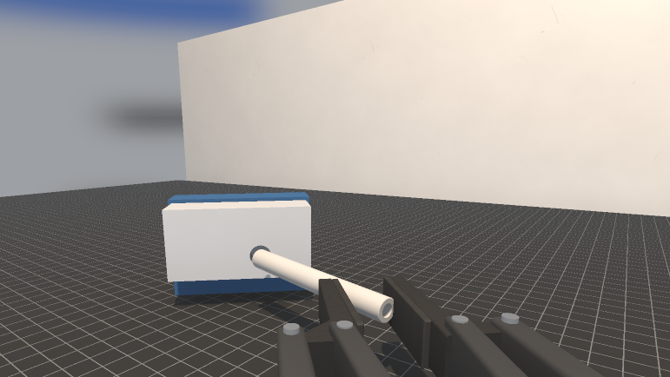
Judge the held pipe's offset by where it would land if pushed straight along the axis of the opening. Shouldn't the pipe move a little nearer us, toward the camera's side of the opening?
No

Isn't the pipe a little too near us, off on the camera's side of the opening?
Yes

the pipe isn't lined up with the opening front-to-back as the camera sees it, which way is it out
forward, toward the camera

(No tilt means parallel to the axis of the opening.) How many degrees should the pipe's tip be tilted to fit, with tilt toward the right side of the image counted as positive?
34°

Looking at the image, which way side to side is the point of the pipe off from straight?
Left
